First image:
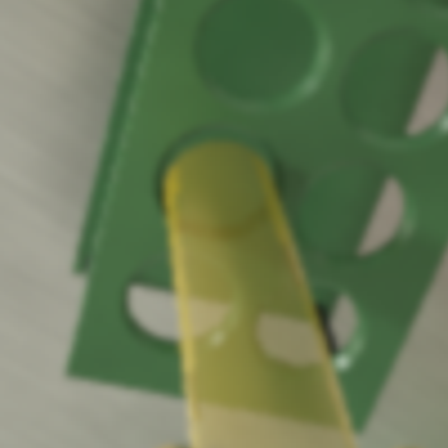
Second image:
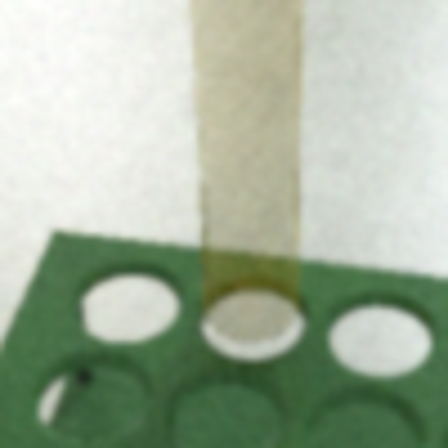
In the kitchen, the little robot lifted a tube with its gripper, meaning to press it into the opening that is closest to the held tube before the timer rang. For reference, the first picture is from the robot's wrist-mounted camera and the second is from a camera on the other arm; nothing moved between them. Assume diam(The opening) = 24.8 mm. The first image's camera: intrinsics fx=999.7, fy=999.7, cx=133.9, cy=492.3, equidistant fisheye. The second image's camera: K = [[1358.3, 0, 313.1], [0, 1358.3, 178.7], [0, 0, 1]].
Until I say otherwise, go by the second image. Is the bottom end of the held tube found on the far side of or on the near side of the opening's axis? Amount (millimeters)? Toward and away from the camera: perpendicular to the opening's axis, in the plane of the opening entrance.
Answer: 0 mm
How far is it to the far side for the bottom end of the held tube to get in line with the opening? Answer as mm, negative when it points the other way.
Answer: 0
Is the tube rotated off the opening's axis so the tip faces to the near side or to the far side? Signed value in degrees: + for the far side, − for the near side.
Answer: 0
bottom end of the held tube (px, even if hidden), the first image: (218, 187)
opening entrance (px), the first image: (219, 184)
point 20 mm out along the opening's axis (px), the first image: (228, 224)
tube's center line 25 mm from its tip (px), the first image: (229, 239)
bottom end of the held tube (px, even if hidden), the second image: (251, 311)
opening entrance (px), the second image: (252, 315)
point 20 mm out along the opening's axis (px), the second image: (252, 256)
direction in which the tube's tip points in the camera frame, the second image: [-0.02, 0.77, 0.64]
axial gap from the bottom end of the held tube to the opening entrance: 1 mm
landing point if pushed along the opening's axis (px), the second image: (251, 314)
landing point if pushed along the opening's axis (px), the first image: (217, 185)
